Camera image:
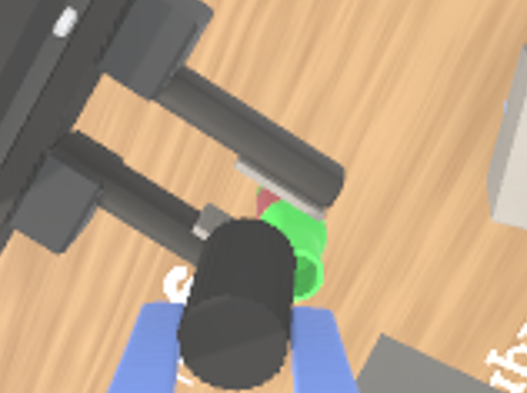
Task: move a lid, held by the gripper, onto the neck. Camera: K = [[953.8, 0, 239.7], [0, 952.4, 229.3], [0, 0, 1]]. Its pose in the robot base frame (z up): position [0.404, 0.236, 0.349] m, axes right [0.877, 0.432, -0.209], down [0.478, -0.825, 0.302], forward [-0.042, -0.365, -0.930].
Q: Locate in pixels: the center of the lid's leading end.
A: [248, 260]

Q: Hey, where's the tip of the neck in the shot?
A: [295, 276]

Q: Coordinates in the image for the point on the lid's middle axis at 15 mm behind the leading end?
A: [239, 307]

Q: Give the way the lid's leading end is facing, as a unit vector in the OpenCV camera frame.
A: [0.10, -0.43, 0.90]

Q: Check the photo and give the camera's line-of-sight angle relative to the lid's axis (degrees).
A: 28°

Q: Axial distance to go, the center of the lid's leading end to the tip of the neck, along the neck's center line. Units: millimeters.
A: 12.5 mm

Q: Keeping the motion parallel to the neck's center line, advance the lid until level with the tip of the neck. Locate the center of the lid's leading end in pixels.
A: [248, 229]

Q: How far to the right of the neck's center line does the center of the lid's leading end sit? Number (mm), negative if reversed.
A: -7.8

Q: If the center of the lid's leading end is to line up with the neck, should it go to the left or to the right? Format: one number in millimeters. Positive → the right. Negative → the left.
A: 7.8

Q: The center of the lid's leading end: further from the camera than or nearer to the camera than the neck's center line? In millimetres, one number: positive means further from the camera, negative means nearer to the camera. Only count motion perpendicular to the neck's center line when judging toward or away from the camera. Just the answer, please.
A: -9.2

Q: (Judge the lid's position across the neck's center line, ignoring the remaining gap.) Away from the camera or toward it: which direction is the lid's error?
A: Toward the camera.

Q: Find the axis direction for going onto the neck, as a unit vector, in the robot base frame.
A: [-0.22, 0.00, -0.98]

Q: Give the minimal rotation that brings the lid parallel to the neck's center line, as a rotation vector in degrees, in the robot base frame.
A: [-4, 3, 1]

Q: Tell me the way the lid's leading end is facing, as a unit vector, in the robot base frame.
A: [-0.16, 0.07, -0.99]

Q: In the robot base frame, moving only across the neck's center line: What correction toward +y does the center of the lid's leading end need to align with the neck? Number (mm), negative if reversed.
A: -4.4

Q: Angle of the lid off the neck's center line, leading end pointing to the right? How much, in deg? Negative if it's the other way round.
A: 5
